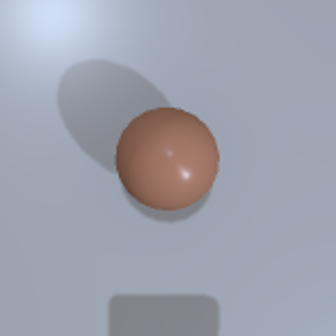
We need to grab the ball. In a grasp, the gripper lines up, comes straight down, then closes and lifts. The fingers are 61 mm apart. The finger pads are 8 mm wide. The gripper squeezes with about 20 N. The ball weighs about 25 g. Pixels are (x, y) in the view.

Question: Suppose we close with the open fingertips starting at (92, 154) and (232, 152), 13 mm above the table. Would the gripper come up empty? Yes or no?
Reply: No
